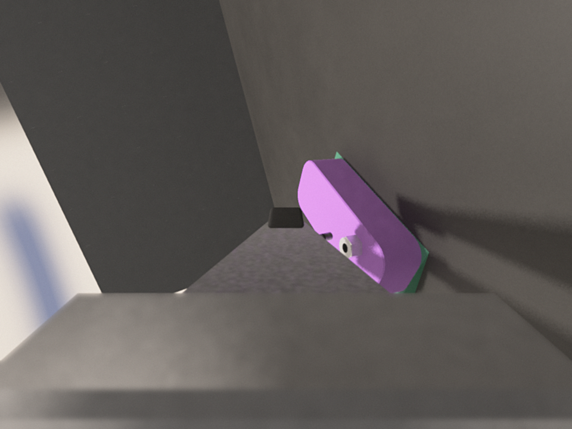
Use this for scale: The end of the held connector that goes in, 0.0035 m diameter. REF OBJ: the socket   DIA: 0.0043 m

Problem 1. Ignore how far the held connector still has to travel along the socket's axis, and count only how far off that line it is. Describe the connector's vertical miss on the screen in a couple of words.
Too far up
